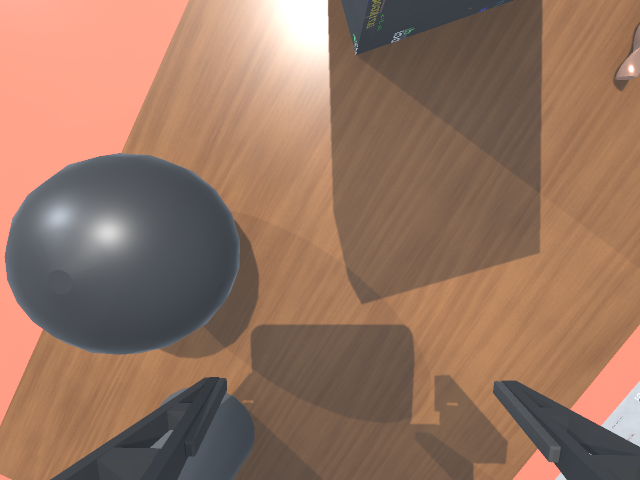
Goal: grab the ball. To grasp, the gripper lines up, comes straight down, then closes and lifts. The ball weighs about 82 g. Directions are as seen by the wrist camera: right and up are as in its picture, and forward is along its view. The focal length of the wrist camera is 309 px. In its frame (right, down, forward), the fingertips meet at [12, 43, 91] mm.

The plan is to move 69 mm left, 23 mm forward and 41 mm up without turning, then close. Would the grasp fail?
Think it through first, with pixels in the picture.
Open fingertips: [58, 244] and [268, 245]
Their height above the table: 21 mm
Way in: clear.
The fingers overlap it by 43 mm from their tips.
Width at the pads: 63 mm
Once gripped, the pads press on it head-on.
Weight: about 82 g
Center of mass: [141, 252], 1 mm horizontally from the middle of where it's gripped
The pads can hold that.
Answer: No.
